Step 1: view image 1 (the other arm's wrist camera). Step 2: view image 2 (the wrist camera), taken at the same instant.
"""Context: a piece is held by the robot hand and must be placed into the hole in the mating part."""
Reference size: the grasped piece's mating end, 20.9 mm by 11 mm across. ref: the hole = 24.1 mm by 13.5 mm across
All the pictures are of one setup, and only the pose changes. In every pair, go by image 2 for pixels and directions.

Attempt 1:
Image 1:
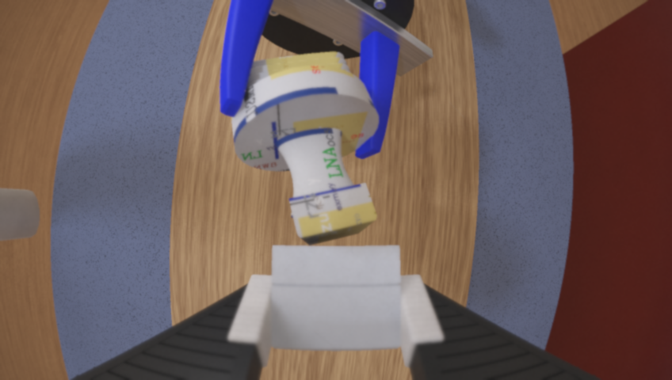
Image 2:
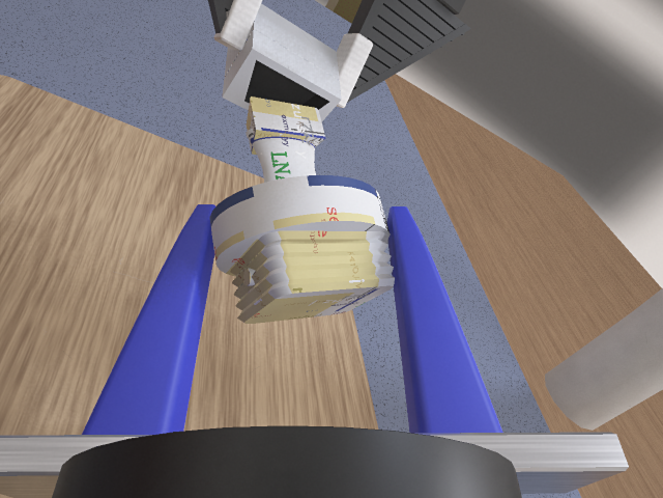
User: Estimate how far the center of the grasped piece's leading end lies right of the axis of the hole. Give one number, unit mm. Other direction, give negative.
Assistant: -1.4
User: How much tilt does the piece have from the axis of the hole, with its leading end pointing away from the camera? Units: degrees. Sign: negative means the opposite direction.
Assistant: -13
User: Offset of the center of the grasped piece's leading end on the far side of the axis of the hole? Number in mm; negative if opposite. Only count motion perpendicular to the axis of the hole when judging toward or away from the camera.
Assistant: 2.0
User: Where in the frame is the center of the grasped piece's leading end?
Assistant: (277, 114)
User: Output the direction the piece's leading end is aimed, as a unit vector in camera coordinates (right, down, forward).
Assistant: [-0.22, -0.92, 0.31]

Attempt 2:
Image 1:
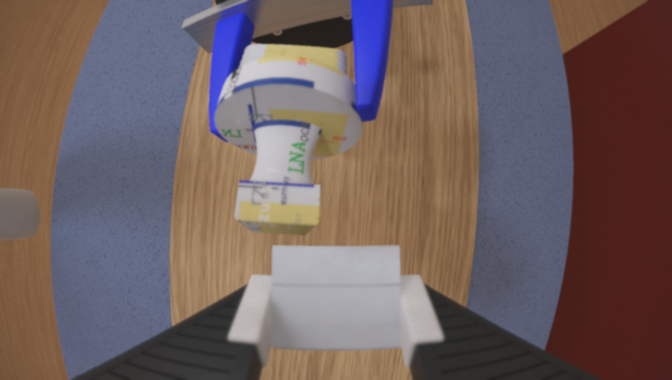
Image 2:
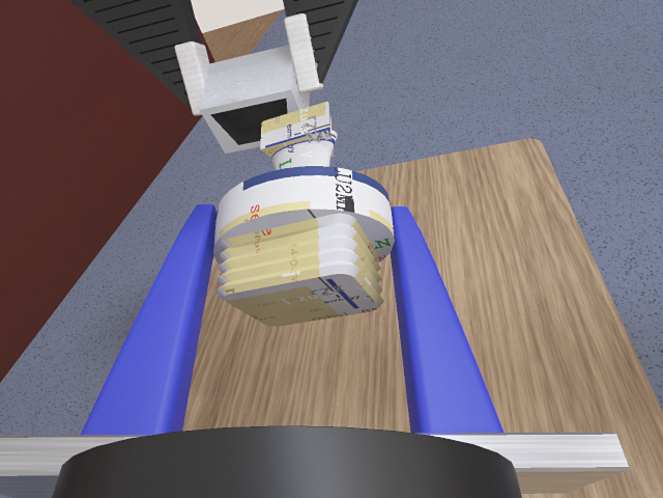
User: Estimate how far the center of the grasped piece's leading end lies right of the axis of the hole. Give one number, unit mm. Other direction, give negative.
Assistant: 13.7
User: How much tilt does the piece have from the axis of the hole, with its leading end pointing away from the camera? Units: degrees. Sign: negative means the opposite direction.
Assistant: -7
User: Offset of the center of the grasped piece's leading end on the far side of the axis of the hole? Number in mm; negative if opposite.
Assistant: -6.5
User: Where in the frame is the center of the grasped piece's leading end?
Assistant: (302, 123)
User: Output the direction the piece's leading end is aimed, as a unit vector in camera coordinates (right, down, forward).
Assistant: [-0.04, -0.89, 0.46]

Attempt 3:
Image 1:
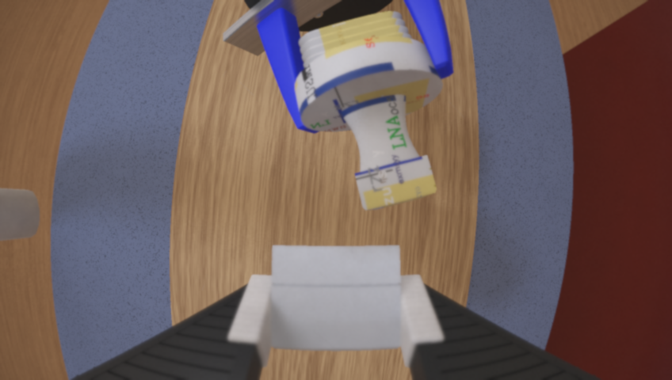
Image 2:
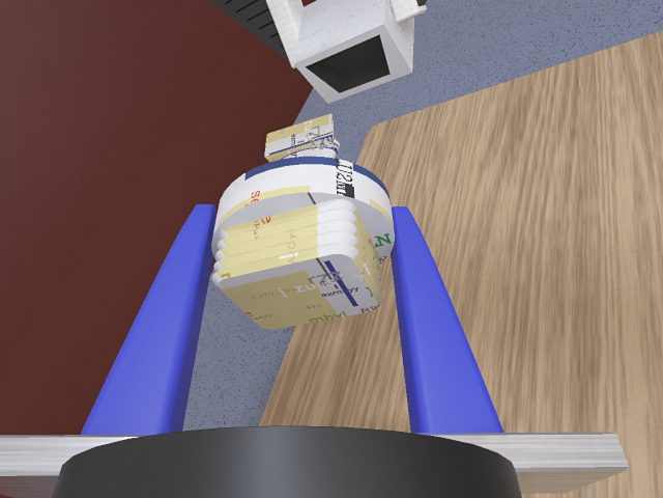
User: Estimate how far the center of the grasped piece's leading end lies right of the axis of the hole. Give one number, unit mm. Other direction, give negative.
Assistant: -11.0
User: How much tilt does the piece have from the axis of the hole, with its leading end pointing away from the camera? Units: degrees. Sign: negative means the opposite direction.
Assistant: 14
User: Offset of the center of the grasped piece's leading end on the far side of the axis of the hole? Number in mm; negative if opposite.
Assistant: 16.0
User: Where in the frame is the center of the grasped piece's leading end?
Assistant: (306, 136)
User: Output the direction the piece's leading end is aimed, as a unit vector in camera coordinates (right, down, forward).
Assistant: [-0.01, -0.80, 0.60]

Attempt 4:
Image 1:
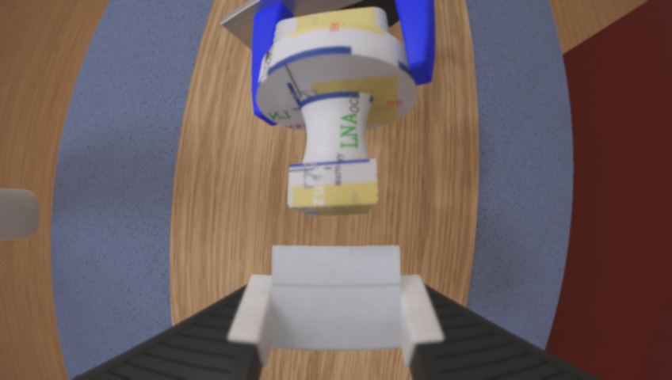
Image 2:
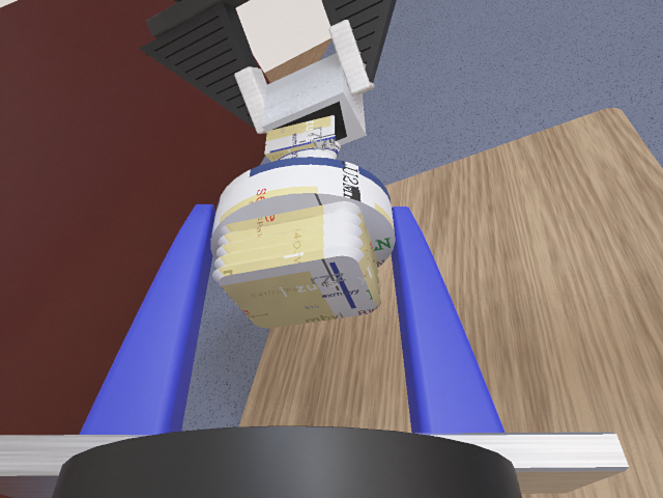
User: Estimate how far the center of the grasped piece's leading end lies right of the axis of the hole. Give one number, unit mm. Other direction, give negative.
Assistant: -2.7
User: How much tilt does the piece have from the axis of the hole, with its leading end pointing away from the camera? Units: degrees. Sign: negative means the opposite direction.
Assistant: 0
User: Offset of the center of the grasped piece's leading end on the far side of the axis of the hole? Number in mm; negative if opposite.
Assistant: -4.9
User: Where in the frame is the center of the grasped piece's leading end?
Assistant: (306, 136)
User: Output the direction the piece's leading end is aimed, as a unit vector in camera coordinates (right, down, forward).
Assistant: [-0.01, -0.80, 0.60]

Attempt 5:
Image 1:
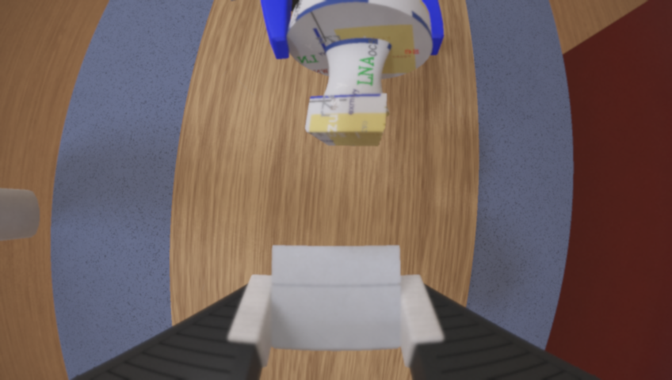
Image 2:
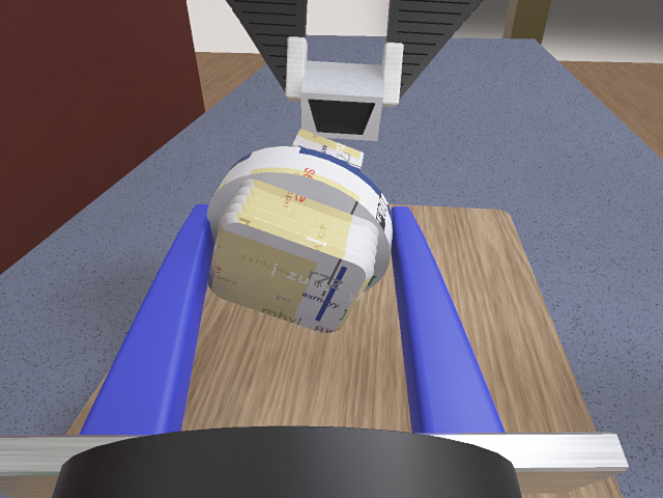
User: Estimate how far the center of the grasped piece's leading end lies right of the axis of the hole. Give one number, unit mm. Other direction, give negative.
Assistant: -3.5
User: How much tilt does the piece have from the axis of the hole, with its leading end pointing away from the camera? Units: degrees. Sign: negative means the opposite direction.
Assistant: 6
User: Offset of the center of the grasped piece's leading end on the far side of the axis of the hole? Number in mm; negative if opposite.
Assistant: -4.7
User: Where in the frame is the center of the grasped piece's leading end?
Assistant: (327, 154)
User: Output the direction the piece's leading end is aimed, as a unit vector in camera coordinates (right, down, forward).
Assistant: [0.16, -0.66, 0.73]

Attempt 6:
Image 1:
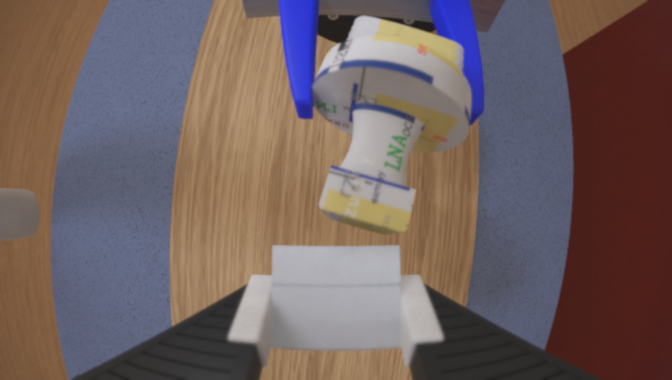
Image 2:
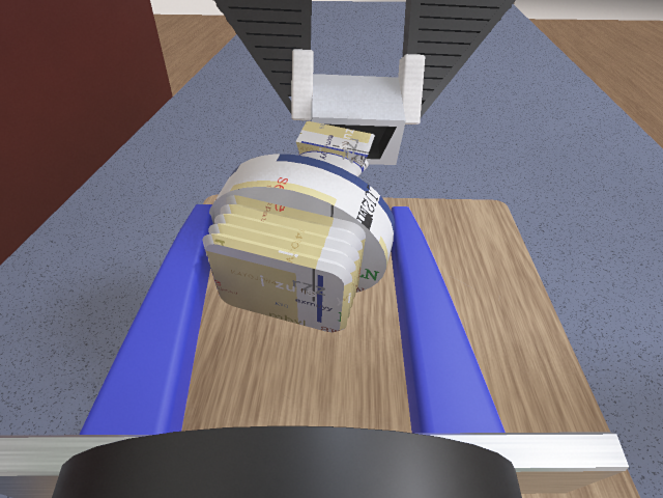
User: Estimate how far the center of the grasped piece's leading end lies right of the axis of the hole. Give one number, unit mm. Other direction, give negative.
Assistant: -5.1
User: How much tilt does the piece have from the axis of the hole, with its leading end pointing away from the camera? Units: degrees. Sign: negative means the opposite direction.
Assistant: 3
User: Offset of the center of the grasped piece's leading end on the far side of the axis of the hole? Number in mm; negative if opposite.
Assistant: -5.5
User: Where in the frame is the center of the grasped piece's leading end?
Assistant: (339, 141)
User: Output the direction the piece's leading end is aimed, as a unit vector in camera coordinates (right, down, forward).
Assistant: [0.27, -0.75, 0.60]
